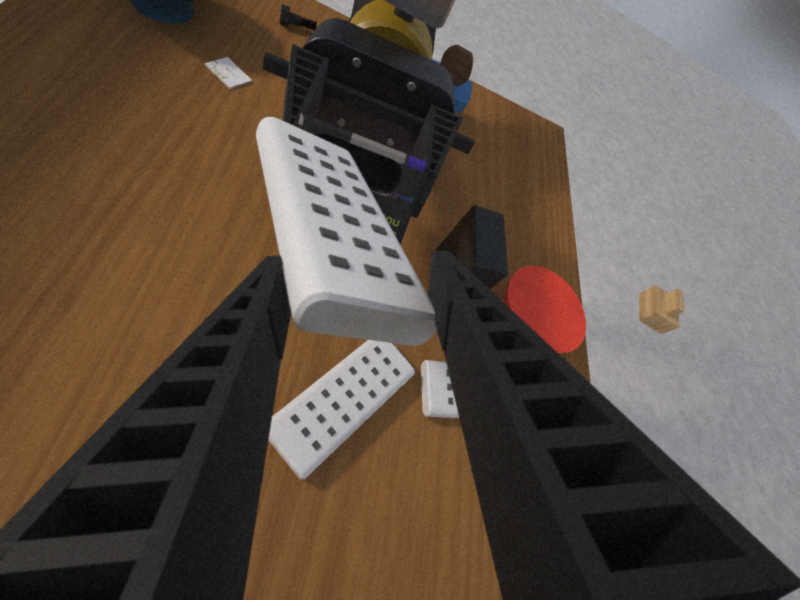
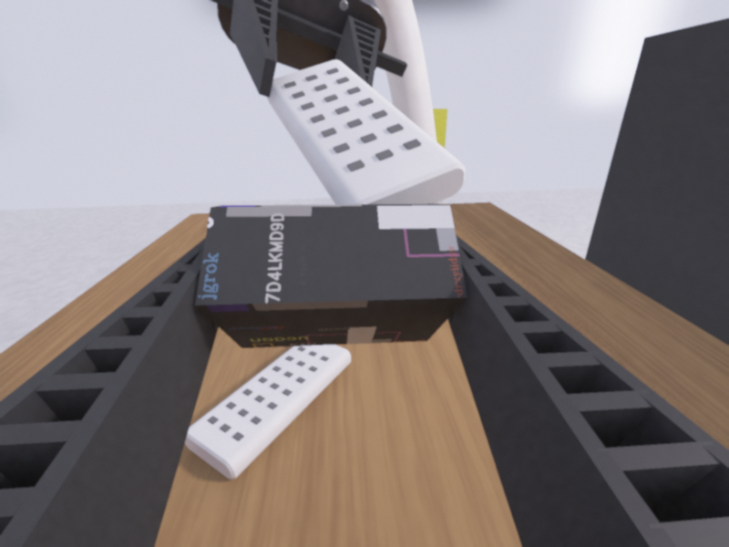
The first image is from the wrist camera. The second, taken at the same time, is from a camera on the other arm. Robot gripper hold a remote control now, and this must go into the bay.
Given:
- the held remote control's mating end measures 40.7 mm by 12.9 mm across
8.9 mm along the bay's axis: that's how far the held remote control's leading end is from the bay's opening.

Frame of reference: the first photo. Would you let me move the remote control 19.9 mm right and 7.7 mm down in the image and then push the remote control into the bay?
Not yet. Swing the remote control's tail end 13° left and 23° up in the image, pivoting on its leading end. Turn it 7° counterclockwise, as seen from its tail end. Then make that move, and guide it straight in.

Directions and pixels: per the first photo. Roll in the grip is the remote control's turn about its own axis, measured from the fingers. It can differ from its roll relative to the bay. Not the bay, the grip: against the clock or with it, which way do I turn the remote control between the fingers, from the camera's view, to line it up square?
against

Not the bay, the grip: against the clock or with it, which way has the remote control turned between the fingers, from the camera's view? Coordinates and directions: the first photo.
with
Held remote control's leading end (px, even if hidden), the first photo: (306, 147)
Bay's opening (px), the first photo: (354, 165)
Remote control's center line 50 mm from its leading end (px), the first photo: (331, 211)
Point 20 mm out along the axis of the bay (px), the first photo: (354, 168)
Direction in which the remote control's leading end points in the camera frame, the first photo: [-0.33, -0.69, 0.65]
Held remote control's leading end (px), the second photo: (410, 200)
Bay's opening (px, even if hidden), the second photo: (342, 226)
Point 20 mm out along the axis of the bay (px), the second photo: (340, 172)
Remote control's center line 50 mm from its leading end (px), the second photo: (347, 130)
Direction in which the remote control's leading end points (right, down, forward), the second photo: [0.42, 0.68, -0.60]
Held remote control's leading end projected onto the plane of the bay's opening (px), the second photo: (414, 225)
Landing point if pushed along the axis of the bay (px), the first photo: (308, 147)
